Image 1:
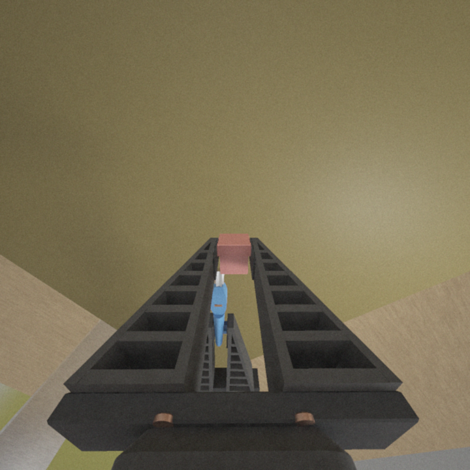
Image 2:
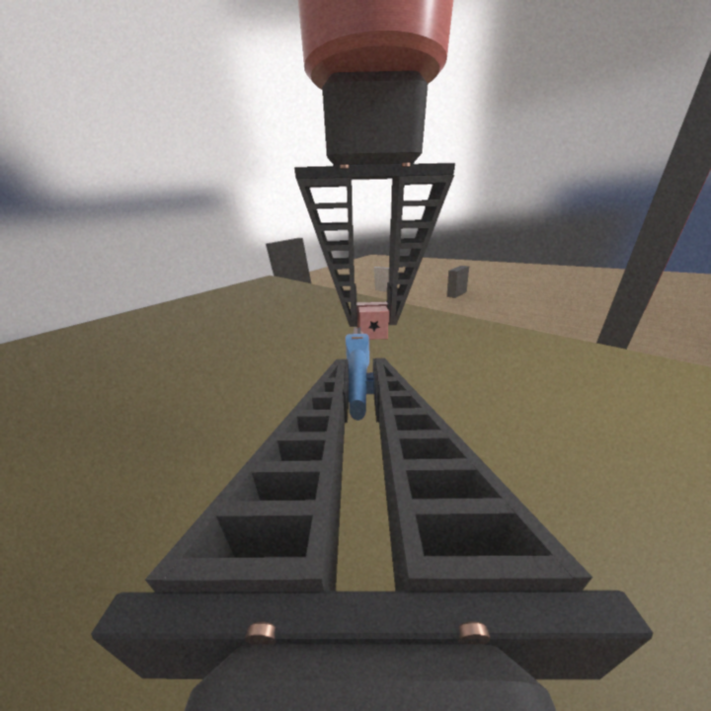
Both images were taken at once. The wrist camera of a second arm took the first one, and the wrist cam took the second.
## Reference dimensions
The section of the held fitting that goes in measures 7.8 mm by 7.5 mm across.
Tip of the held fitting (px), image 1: [219, 270]
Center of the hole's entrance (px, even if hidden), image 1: [234, 267]
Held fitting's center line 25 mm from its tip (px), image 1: [219, 293]
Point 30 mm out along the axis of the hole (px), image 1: [234, 297]
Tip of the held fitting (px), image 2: [357, 331]
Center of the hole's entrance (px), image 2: [374, 325]
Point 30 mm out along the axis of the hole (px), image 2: [378, 340]
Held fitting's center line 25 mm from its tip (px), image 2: [357, 346]
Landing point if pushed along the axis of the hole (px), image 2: [357, 329]
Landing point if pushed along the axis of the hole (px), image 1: [219, 265]

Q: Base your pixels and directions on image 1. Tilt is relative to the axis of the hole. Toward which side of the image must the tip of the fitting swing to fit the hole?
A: Left

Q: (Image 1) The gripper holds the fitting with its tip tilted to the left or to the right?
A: The tip is tilted to the right.

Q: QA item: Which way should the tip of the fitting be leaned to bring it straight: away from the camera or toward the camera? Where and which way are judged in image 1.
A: The tip should be leaned 4° away from the camera.

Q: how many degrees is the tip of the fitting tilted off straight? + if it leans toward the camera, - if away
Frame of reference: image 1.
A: +4°

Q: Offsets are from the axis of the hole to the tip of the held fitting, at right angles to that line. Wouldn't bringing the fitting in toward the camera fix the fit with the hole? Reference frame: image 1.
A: Yes

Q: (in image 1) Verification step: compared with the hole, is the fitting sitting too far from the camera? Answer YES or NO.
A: YES
